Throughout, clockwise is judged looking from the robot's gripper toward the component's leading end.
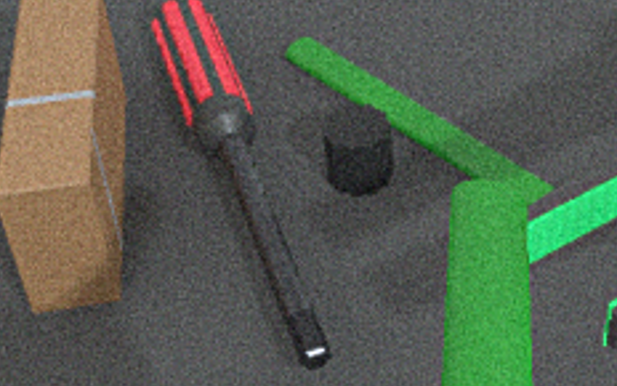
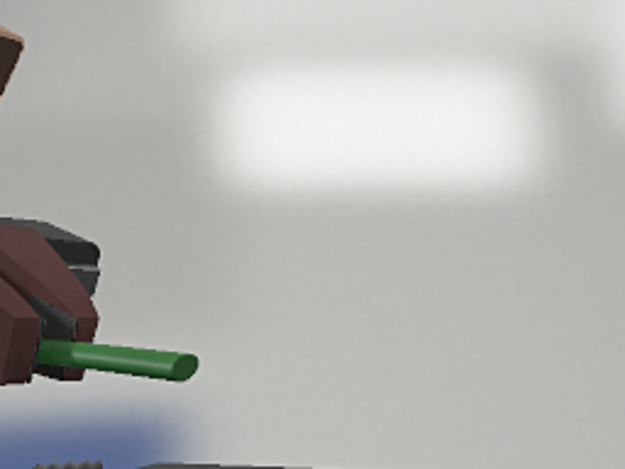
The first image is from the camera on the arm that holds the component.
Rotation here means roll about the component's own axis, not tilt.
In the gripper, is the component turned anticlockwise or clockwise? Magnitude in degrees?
17° clockwise
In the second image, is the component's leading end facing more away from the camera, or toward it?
Toward
